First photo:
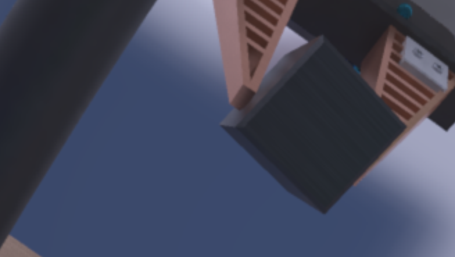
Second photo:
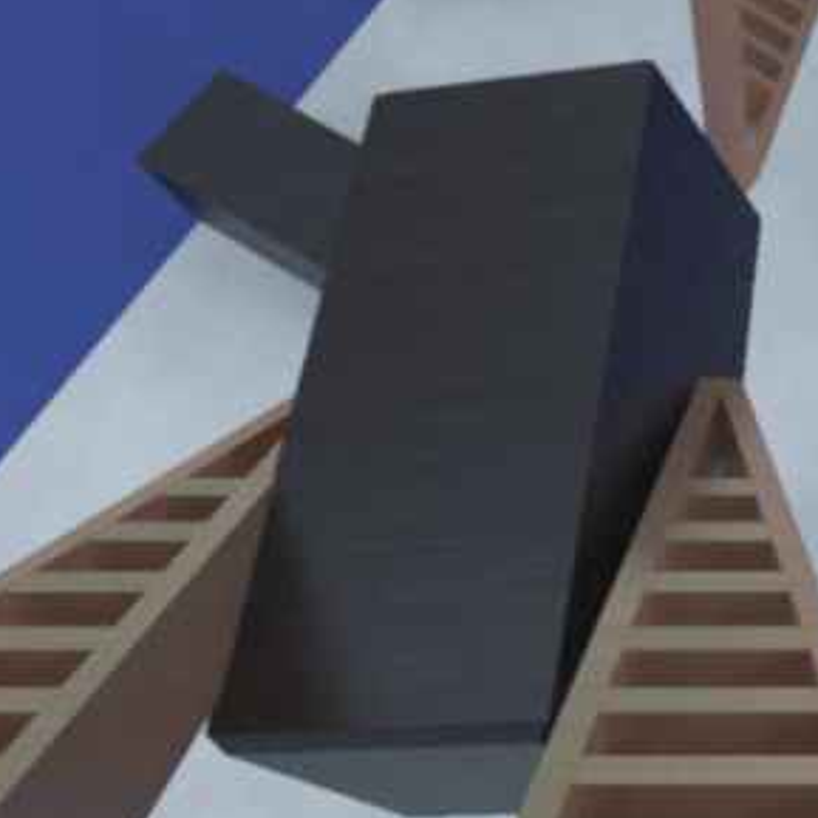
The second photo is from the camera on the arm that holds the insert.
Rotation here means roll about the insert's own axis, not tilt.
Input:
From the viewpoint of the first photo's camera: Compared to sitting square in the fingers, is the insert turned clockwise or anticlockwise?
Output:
Clockwise
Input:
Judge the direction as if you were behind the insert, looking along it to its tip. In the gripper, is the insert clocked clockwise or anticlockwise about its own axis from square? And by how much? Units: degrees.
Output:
12.0 degrees anticlockwise
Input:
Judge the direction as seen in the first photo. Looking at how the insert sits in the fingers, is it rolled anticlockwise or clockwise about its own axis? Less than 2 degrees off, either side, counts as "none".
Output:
Clockwise
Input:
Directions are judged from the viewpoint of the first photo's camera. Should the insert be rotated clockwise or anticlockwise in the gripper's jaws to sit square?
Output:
Anticlockwise
